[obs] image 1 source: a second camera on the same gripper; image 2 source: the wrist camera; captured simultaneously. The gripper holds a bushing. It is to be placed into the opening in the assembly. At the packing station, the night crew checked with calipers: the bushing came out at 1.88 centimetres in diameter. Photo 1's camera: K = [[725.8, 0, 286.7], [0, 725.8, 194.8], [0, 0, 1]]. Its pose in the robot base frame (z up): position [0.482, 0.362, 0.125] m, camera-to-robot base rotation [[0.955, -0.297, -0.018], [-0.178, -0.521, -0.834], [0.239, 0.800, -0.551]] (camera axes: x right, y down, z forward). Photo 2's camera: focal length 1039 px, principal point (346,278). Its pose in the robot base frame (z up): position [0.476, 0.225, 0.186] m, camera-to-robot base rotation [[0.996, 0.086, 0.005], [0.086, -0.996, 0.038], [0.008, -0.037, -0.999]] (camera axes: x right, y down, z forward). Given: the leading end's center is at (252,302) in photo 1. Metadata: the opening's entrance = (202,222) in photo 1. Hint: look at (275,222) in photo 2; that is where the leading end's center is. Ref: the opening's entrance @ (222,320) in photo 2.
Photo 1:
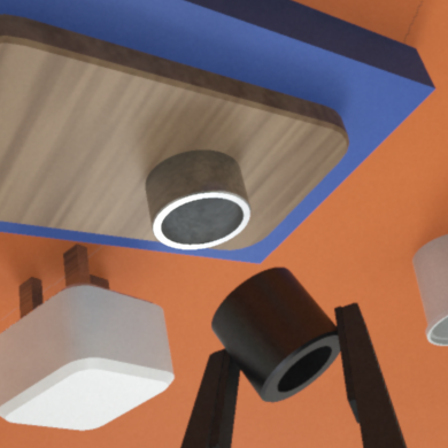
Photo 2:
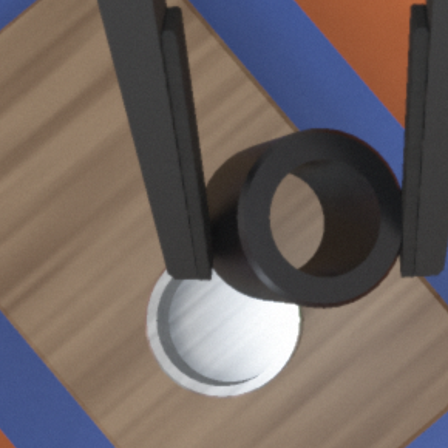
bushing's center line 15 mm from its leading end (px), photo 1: (298,361)
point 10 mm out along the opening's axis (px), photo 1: (210,259)
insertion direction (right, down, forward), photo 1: [-0.24, -0.80, 0.55]
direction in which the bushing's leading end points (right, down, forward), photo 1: [-0.58, -0.65, 0.50]
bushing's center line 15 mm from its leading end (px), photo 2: (319,218)
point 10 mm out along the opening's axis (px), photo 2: (214,320)
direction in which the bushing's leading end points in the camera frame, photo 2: [-0.37, -0.02, 0.93]
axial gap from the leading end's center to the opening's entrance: 29.2 mm
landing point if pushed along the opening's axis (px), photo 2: (287,240)
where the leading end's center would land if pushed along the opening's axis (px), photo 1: (224,182)

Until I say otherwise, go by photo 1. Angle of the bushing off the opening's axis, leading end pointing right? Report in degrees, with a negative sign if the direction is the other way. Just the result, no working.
-22

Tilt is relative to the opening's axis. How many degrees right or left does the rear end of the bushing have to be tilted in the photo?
22° left.

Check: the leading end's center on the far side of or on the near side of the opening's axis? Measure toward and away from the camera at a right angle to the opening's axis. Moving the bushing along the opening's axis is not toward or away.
near side

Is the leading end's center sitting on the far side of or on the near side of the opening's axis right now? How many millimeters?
near side, 13.5 mm

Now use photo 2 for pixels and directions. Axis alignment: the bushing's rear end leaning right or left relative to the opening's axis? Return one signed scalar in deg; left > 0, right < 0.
-22

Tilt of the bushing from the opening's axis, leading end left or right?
left

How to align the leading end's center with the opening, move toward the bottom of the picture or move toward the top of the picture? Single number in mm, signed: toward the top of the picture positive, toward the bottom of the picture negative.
-11.6

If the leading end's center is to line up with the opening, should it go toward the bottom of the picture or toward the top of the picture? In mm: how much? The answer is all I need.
down, 11.6 mm
